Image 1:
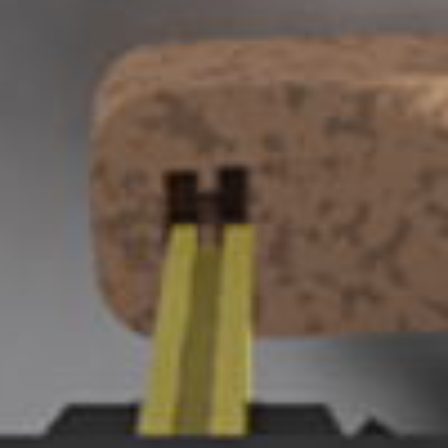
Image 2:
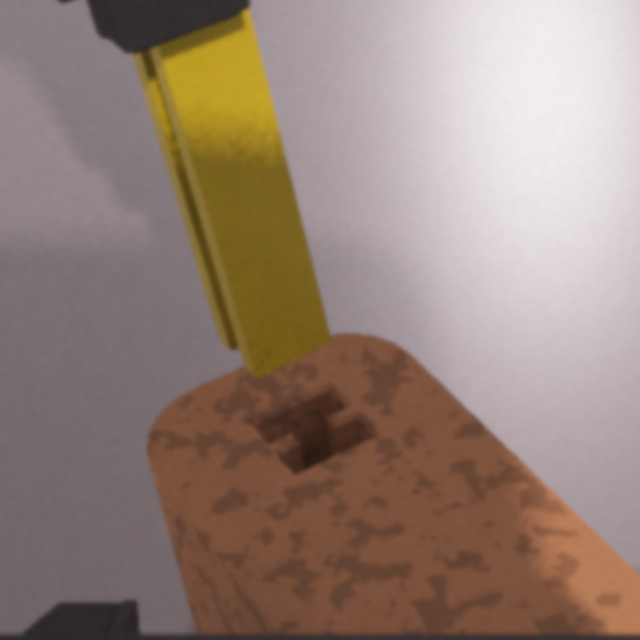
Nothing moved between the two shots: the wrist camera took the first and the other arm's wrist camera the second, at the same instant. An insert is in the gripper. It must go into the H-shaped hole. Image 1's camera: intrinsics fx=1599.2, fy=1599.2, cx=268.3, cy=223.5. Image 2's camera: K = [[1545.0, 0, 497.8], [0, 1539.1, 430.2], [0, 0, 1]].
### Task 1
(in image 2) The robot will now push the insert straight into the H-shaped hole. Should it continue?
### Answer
Not yet. Swing the insert's rear end 4° right and 4° closer to the camera, pivoting on its tip. Move the insert 1.8 mm right. Then slide it straight in.
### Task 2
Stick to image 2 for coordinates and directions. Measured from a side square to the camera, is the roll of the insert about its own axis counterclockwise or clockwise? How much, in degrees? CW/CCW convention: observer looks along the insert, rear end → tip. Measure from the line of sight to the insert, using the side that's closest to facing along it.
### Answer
Counterclockwise, 18°
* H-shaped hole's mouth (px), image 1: [208, 210]
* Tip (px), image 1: [212, 261]
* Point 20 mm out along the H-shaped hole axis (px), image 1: [220, 276]
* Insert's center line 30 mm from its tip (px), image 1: [198, 404]
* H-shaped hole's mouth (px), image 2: [312, 427]
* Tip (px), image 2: [276, 344]
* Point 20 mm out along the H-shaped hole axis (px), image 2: [280, 246]
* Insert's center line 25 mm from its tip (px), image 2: [202, 78]
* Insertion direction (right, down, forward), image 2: [0.05, 0.74, 0.67]
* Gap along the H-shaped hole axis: 10.4 mm
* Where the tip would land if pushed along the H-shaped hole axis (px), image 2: [293, 434]
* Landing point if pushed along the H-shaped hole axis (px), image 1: [206, 228]
